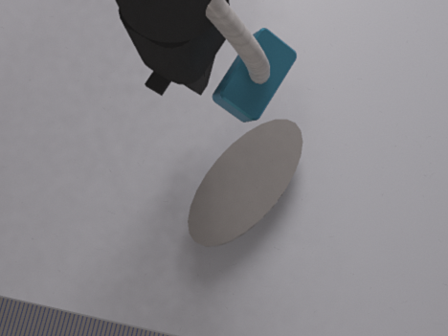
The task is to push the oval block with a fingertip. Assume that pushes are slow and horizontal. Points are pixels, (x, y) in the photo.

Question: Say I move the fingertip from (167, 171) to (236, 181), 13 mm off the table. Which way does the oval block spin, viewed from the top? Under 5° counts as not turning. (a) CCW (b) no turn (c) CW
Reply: b
